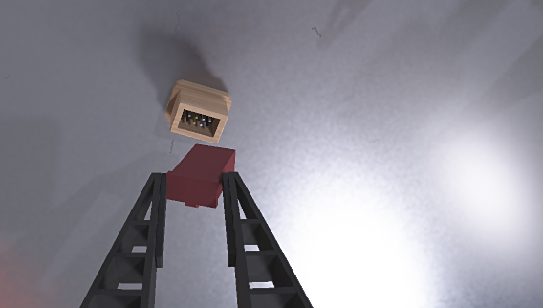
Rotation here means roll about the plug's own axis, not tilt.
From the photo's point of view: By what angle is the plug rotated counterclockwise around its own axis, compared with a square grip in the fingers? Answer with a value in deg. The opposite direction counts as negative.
-2

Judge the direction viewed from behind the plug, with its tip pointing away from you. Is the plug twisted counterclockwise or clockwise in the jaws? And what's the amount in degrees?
Clockwise, 2°
